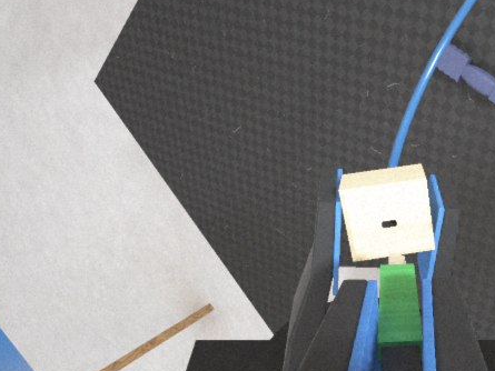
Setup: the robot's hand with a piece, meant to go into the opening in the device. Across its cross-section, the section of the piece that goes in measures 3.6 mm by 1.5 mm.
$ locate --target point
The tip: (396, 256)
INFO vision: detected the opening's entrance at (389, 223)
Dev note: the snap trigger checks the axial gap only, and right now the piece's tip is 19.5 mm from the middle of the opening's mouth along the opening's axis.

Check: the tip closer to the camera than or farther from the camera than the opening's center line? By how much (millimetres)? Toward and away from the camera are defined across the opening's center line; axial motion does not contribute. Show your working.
Tip at (396, 256), opening at (389, 223)
Gap along the axis ≈ 19.5 mm
Pushed straight in, it lands at (393, 225)
Its miss has a component of 1.9 px farther from the camera
Scale that way ≈ 3.53 px/mm
Offset = 1.9 / 3.53 = 0.5 mm
=> 0.5 mm farther
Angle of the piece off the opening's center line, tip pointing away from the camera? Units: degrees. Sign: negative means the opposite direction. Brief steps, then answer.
If it were straight, the piece would be seen about 25° from end-on
It's seen about 23° from end-on
Its tail end leans 25 - 23 = 2° closer to the camera, so its tip points farther from the camera
=> +2
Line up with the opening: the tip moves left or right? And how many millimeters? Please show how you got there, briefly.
Tip at (396, 256), opening at (389, 223)
Gap along the axis ≈ 19.5 mm
Pushed straight in, it lands at (393, 225)
Its miss has a component of 4.3 px right
Scale that way ≈ 3.81 px/mm
Offset = 4.3 / 3.81 = 1.1 mm
=> 1.1 mm left
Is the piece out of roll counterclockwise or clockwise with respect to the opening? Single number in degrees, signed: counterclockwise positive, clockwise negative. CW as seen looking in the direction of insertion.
-6
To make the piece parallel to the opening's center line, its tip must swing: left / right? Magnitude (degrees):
1 degree left
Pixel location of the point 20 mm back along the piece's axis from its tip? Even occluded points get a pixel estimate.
(398, 296)
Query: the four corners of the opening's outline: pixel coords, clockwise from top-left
(380, 221), (396, 219), (397, 226), (382, 228)
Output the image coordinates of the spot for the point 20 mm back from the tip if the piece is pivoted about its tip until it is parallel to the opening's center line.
(401, 300)
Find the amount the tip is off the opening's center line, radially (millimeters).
1.2
